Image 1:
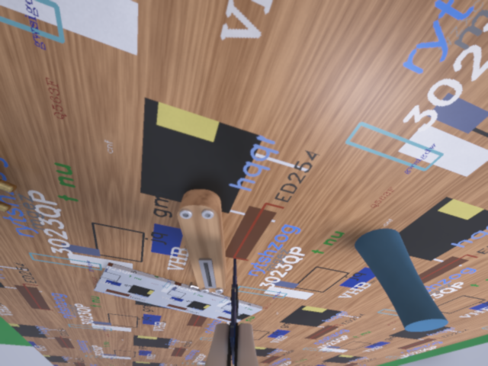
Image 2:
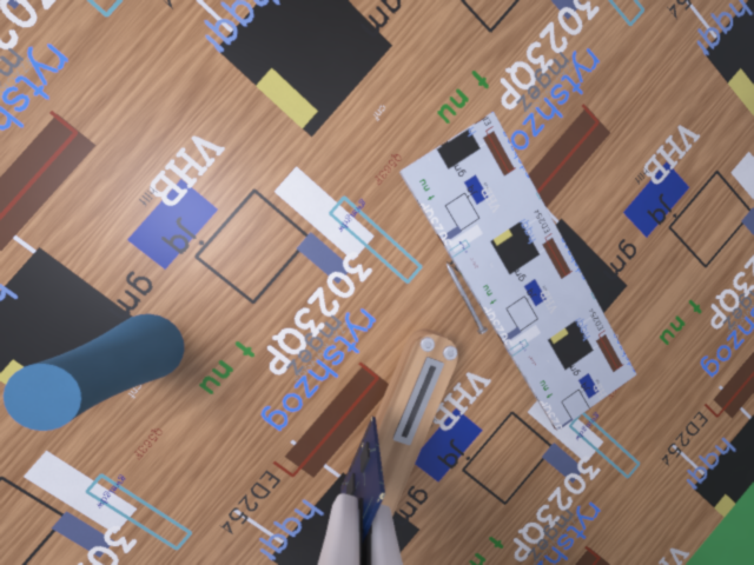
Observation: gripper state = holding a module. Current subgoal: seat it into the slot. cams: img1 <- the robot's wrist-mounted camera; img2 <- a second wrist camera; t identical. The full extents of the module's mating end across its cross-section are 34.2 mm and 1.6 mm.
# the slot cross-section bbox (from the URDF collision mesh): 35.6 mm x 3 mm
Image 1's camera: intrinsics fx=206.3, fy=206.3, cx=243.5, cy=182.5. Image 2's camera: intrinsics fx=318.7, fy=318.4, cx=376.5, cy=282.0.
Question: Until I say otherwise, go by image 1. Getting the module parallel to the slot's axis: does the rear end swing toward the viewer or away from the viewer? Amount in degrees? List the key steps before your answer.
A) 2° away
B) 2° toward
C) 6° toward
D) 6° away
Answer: If it were straight, the module would be seen about 64° from end-on
It's seen about 58° from end-on
Its rear end leans 64 - 58 = 6° toward the viewer, so its leading end points away from the viewer
So: D
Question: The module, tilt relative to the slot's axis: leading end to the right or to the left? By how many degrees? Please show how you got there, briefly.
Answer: Leading end at (235, 275)
30 mm back along its center line: (233, 332)
If it were straight, that would be at (233, 334)
The difference has a component of 0.6 px to the left
At about 2.01 px/mm, that's 0.6 / 2.01 = 0.3 mm
Its rear end leans asin(0.3 / 30) = 1° that way, so its leading end points to the right
So: Right, 1°
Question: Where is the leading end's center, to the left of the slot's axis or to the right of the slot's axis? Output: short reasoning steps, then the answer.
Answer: Leading end at (235, 275), slot at (208, 275)
Gap along the axis ≈ 12.2 mm
Pushed straight in, it lands at (236, 257)
Its miss has a component of 26.4 px to the right
Scale that way ≈ 1.44 px/mm
Offset = 26.4 / 1.44 = 18.3 mm
So: Right
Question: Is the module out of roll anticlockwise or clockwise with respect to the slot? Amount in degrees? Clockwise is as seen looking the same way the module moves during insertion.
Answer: Anticlockwise, 1°
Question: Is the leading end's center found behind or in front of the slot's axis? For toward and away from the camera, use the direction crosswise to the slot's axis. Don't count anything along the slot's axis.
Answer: In front
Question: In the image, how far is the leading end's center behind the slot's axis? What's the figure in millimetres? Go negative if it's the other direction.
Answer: -26.0
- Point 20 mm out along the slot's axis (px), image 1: (204, 305)
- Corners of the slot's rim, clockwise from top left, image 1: (203, 262), (207, 262), (212, 286), (208, 286)
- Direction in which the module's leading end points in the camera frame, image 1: [0.00, -0.55, 0.83]
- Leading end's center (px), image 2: (358, 451)
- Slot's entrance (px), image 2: (418, 401)
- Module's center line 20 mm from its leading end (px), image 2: (359, 491)
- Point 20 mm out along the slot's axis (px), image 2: (431, 424)
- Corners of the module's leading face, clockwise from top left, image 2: (372, 415), (375, 416), (344, 486), (341, 485)
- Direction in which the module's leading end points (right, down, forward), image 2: [-0.08, -0.17, 0.98]
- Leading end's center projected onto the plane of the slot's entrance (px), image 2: (356, 435)
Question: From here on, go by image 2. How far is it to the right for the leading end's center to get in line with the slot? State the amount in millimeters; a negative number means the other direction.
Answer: 31.3
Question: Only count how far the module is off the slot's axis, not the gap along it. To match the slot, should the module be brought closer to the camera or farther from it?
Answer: Closer
